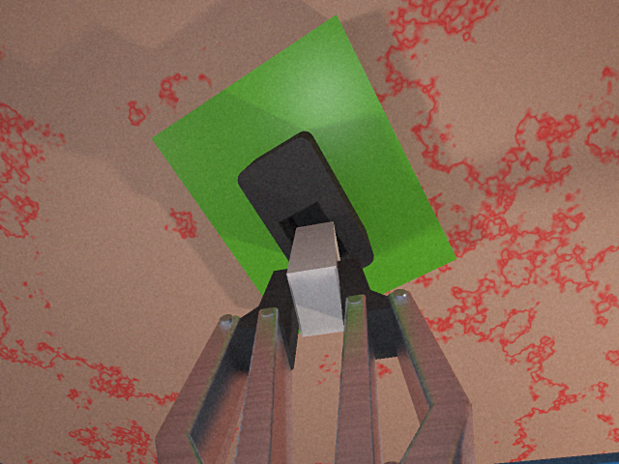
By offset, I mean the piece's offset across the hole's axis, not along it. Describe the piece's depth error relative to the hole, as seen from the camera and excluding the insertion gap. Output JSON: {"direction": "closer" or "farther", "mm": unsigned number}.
{"direction": "farther", "mm": 3.0}
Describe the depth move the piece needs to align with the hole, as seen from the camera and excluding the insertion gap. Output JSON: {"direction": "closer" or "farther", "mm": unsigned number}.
{"direction": "closer", "mm": 3.0}
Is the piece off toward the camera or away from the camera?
away from the camera
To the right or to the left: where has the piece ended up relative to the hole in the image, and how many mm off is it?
To the right, 3.8 mm
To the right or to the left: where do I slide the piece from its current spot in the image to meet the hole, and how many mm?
To the left, 3.8 mm
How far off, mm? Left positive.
-3.8 mm
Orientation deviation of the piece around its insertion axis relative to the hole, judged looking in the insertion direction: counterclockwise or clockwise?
clockwise
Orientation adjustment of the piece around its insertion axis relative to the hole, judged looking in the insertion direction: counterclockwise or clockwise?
counterclockwise
